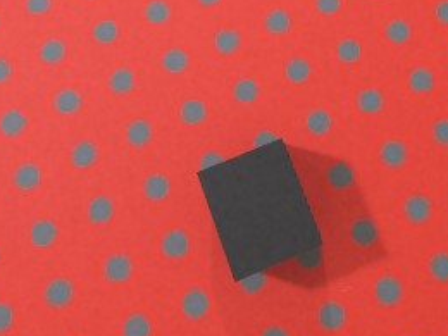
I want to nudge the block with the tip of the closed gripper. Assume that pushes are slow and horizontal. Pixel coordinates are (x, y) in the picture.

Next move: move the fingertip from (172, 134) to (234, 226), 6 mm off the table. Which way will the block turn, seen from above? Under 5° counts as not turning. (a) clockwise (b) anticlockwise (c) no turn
b
